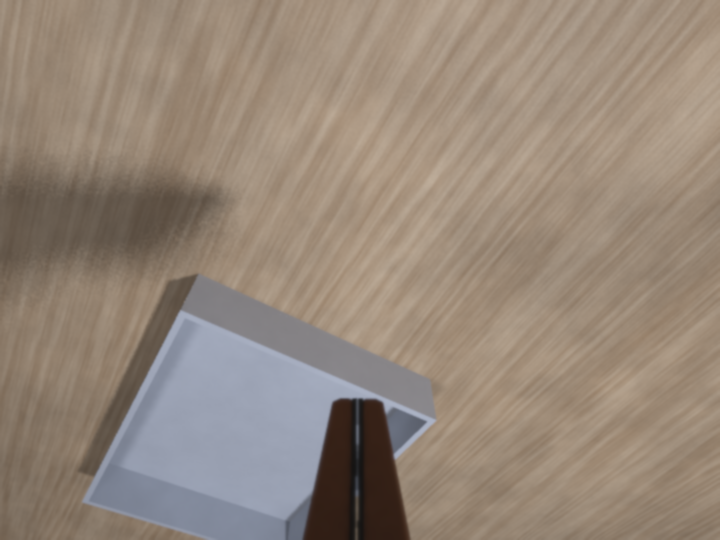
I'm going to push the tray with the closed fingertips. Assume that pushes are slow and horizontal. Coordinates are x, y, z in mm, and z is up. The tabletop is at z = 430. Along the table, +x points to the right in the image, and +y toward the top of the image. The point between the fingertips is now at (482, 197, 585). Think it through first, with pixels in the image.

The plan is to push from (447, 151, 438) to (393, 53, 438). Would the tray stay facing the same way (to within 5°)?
Center of mass: (252, 433)
Path: (297, 256) to (229, 378)
Looking along the push, its line passes 35 mm right of the center of mass.
Pushing on the right turns it counterclockwise.
Answer: No.
